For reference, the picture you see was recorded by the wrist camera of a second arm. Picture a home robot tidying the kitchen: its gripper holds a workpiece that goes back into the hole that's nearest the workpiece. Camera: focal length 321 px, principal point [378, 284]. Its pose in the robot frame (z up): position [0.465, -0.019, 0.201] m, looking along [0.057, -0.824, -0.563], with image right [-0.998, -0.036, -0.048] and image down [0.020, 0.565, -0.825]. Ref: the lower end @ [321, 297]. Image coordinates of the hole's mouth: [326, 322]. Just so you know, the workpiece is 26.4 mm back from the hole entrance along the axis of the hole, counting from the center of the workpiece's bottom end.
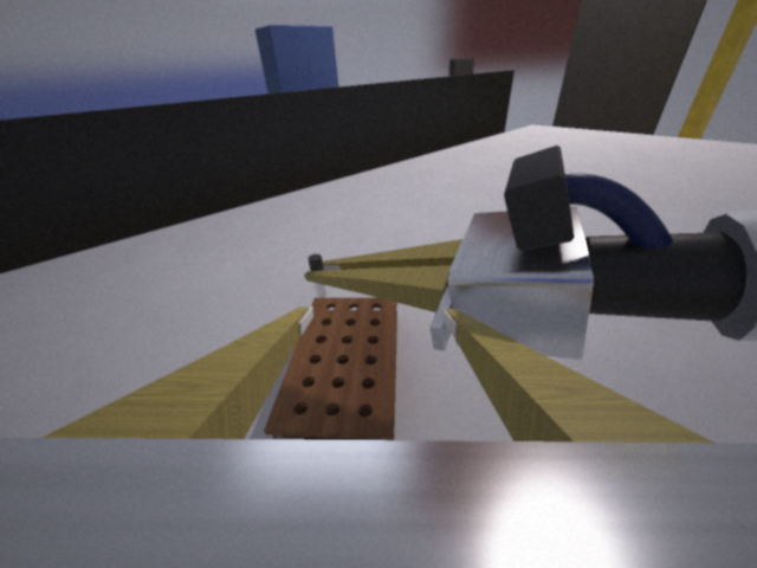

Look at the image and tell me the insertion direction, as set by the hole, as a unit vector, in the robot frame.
[0.00, 0.00, -1.00]
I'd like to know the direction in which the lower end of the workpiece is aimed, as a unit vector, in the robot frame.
[0.00, 0.01, -1.00]
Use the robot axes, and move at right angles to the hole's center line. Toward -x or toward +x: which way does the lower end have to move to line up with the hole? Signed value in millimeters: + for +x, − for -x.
0.0
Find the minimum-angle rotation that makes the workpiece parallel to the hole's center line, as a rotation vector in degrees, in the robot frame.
[0, 0, 0]
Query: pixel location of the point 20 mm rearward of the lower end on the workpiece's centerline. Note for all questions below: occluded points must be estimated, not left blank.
[318, 276]
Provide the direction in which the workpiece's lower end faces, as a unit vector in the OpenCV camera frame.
[0.05, 0.83, 0.56]
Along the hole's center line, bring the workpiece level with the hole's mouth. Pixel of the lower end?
[326, 321]
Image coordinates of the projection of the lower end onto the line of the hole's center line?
[321, 297]
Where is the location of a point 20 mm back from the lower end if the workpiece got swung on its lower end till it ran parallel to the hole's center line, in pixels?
[318, 276]
